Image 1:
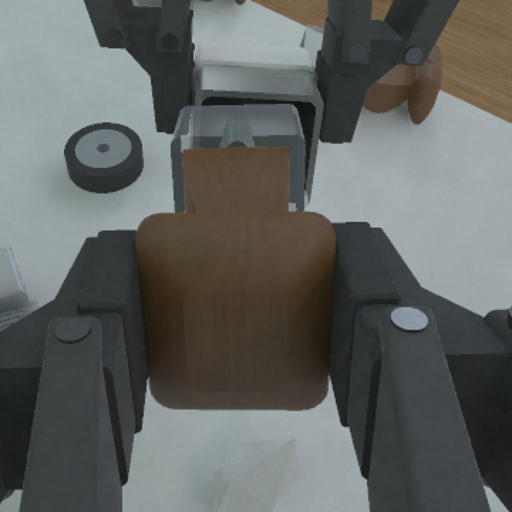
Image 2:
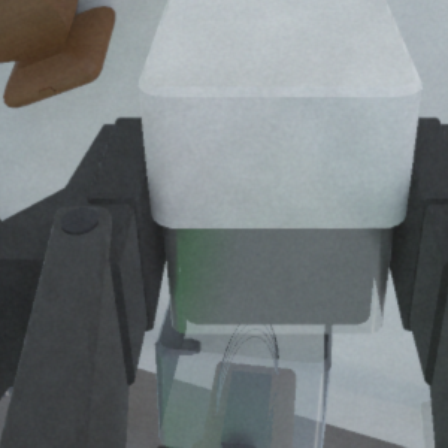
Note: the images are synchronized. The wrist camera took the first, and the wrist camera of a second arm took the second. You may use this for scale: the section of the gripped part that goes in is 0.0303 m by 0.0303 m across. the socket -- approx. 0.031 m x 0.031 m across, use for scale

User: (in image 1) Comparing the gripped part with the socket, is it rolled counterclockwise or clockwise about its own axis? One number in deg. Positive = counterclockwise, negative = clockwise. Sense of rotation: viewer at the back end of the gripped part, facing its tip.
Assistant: 5
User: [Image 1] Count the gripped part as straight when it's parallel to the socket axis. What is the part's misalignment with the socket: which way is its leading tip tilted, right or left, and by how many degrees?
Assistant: Right, 2 degrees
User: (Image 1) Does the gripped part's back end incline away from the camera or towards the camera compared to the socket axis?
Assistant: Towards
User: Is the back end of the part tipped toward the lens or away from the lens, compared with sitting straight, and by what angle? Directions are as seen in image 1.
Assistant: Toward the lens, 2°
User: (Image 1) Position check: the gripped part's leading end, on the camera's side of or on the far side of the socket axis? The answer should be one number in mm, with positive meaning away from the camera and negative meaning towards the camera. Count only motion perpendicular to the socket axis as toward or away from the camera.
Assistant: -2
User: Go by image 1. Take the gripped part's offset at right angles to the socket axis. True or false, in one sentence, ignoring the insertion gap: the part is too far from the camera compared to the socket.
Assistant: False, it is not too far from the camera.
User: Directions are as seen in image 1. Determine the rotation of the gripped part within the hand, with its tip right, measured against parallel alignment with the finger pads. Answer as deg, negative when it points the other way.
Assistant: 3
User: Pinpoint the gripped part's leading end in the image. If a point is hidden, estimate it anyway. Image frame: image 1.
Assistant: (239, 157)
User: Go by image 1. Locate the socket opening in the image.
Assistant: (254, 151)
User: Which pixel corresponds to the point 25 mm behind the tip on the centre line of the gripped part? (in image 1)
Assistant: (238, 199)
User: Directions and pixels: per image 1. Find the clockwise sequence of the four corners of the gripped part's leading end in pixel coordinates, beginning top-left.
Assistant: (182, 107), (294, 104), (292, 205), (188, 206)
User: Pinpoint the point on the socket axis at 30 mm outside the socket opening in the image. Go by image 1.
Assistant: (260, 203)
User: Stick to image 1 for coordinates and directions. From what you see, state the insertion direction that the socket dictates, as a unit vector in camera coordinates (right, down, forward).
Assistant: [0.02, -0.45, 0.89]
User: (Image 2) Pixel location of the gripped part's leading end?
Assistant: (251, 293)
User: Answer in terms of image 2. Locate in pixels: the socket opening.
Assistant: (276, 257)
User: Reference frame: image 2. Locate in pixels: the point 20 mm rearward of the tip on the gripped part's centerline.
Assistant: (248, 369)
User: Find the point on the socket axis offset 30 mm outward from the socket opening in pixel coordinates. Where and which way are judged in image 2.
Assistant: (275, 369)
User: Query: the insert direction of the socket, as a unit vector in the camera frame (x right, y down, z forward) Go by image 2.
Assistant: [0.00, -0.89, -0.46]
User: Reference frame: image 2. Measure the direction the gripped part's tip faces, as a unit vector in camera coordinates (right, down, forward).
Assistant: [0.03, -0.90, -0.43]
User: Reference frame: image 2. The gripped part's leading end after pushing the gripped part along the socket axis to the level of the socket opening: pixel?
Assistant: (250, 262)
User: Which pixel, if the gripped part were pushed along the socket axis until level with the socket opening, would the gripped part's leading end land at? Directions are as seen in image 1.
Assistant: (238, 146)
